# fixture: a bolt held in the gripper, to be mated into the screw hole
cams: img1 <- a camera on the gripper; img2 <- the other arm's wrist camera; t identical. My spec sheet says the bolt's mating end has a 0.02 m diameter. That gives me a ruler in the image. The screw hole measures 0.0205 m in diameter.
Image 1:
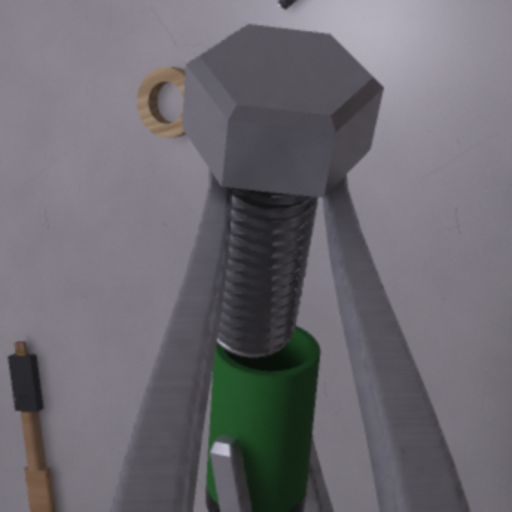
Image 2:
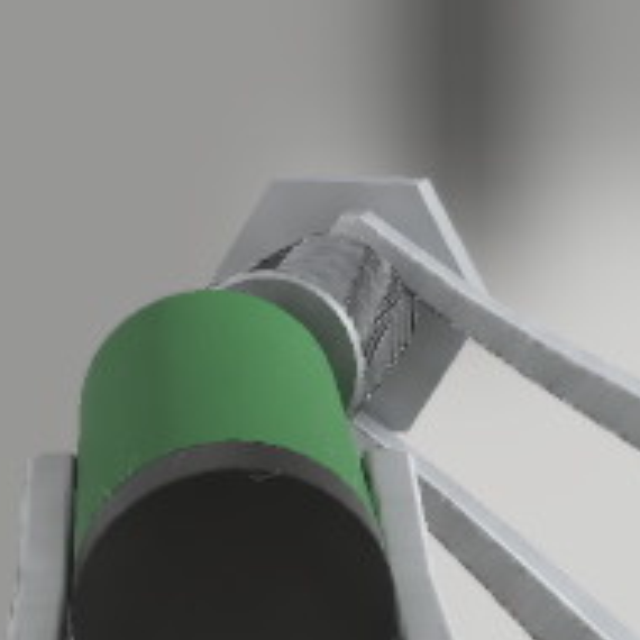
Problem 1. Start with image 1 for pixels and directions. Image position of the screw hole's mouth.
x=267, y=346
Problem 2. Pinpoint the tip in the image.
x=251, y=323
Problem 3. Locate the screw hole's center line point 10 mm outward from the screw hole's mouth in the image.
x=270, y=307
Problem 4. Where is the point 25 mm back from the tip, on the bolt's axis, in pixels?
x=262, y=242
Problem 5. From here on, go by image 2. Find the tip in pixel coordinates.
x=266, y=368
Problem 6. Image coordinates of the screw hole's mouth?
x=209, y=410
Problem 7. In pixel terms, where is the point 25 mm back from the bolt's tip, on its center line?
x=305, y=335
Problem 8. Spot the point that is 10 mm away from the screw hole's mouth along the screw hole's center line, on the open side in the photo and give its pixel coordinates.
x=204, y=374
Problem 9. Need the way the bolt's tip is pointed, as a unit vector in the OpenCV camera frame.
[-0.16, 0.15, -0.98]
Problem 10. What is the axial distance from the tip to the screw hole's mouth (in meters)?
0.0083
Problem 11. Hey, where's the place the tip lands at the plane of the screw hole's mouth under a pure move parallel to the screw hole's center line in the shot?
x=273, y=397
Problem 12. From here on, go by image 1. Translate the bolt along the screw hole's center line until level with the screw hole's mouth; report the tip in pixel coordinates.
x=249, y=356
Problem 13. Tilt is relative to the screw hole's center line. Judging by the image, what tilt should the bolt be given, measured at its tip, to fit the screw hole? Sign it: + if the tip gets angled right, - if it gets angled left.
3°
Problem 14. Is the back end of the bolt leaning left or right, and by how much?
Right, 3°
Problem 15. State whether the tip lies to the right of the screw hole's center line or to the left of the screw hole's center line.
Left
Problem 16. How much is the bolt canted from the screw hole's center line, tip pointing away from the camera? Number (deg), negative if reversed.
+18
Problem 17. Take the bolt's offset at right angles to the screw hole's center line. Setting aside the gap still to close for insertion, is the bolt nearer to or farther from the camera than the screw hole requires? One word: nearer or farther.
nearer
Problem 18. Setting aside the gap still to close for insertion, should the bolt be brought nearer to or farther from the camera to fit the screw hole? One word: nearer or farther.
farther
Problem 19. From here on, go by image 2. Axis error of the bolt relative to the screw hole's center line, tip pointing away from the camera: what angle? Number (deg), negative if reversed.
-14
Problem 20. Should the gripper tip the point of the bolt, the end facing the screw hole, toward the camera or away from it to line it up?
Away from it
